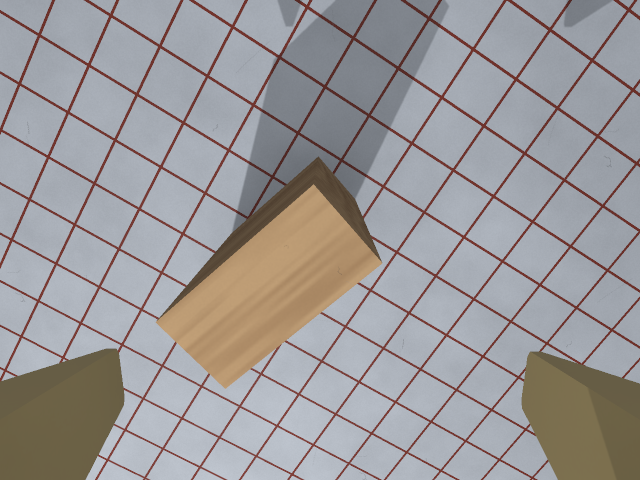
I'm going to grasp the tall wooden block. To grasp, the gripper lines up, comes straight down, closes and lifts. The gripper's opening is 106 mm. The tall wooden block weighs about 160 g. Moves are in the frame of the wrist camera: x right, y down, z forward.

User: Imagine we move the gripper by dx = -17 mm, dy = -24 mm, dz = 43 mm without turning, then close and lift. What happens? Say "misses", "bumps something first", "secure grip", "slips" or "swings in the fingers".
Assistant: secure grip

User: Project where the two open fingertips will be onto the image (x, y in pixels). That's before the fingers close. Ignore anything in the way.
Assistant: [128, 271] and [419, 273]

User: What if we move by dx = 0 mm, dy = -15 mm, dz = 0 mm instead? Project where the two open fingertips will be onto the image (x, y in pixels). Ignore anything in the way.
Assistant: [121, 319] and [524, 322]

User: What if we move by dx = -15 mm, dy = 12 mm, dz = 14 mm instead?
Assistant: [93, 401] and [451, 404]

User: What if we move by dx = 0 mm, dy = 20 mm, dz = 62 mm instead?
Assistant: [191, 378] and [452, 379]

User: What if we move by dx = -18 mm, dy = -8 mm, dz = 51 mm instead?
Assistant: [134, 313] and [412, 314]

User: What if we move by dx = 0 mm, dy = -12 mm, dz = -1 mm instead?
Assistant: [119, 330] and [526, 333]

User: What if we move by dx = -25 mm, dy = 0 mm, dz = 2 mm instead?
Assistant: [33, 373] and [429, 376]
